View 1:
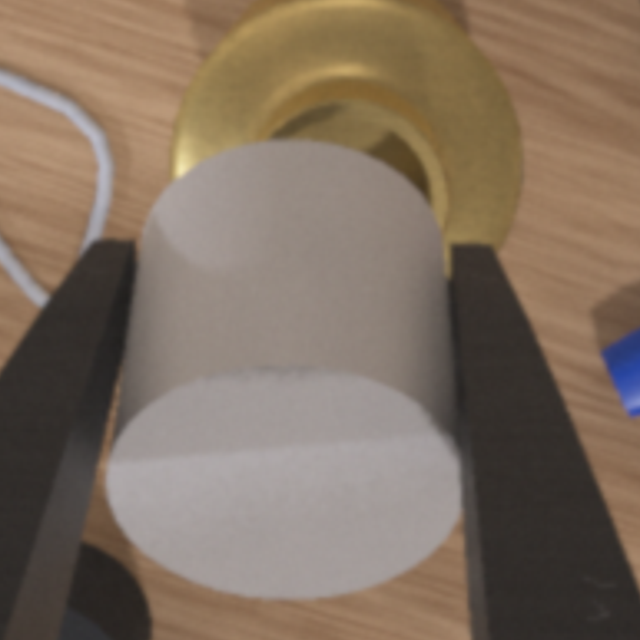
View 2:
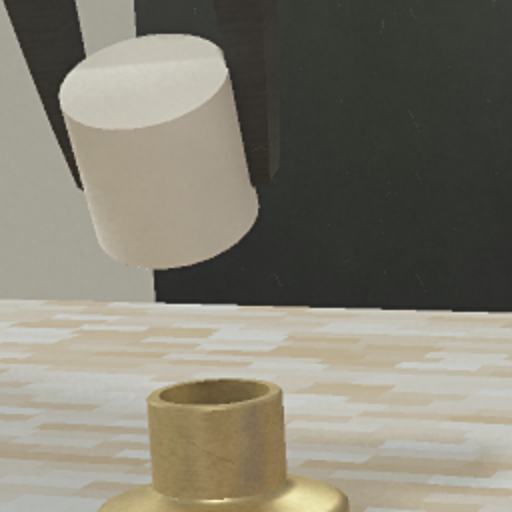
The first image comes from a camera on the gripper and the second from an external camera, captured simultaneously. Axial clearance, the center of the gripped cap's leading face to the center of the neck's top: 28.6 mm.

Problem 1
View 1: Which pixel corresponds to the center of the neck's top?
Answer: [346, 202]

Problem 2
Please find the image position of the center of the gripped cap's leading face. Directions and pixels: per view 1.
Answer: [292, 258]

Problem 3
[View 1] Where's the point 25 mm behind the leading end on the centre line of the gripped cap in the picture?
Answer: [286, 474]

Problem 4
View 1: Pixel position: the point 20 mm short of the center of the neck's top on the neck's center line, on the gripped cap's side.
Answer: [346, 246]

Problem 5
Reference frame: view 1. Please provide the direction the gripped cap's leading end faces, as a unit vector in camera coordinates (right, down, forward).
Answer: [0.00, -0.62, 0.78]

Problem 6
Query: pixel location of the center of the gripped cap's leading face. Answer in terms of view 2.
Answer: [177, 220]

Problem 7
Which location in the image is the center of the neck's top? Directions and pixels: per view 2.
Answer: [214, 392]

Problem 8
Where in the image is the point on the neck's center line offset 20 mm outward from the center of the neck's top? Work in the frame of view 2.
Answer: [206, 273]

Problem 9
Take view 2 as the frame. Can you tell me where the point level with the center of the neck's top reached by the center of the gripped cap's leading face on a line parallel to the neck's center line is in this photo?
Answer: [189, 390]

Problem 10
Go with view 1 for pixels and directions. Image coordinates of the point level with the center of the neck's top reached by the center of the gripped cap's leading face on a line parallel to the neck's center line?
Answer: [302, 193]

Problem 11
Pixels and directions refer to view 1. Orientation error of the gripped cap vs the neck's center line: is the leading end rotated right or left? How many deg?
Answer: left, 1°

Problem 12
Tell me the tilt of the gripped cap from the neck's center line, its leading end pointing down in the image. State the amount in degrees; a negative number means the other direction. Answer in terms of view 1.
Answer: -27

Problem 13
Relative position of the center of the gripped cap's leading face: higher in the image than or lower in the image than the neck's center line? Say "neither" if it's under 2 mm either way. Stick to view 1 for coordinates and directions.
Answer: neither

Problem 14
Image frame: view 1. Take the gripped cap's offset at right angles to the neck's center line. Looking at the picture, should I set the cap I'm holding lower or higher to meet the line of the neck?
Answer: lower
